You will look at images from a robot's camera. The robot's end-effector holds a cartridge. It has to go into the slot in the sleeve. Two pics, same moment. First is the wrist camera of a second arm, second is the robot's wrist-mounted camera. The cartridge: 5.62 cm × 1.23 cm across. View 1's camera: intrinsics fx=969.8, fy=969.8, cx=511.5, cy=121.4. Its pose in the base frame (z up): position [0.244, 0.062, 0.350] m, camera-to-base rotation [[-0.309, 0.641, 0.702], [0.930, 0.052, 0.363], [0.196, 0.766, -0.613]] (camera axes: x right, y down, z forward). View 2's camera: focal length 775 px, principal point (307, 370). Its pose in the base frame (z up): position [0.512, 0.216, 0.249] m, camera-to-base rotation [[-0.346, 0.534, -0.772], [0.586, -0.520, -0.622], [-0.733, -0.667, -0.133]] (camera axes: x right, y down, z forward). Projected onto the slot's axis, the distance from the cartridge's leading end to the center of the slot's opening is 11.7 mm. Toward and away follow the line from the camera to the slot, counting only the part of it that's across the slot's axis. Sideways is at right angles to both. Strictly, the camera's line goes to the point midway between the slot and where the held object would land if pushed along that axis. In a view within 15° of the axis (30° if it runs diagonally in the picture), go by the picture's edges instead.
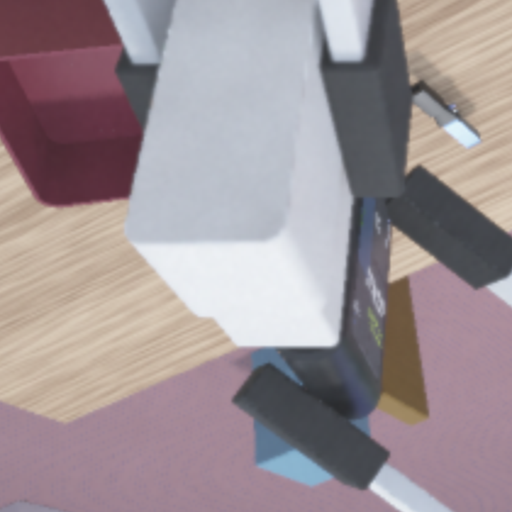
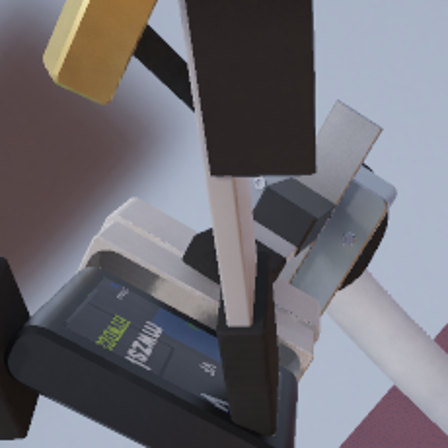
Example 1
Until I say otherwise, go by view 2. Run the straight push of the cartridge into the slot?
Yes. It's lined up and straight, so guide it straight in.

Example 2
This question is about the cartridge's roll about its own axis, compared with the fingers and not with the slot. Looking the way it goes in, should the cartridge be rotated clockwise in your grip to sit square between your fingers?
No

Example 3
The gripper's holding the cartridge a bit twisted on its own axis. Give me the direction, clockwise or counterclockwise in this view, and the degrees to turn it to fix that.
Counterclockwise, 32°
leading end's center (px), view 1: (322, 200)
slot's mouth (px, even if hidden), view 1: (308, 169)
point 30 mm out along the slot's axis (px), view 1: (341, 244)
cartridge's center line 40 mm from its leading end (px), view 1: (359, 284)
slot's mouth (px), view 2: (193, 323)
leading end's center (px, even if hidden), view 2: (186, 341)
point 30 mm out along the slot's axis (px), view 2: (171, 371)
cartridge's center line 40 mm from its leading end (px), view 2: (152, 419)
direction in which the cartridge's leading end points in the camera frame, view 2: [0.01, -0.39, 0.92]
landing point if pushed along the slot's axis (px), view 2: (194, 324)
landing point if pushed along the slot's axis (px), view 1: (308, 168)

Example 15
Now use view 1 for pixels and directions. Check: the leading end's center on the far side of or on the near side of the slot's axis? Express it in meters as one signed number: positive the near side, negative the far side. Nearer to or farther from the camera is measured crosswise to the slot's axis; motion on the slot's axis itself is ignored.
-0.0002
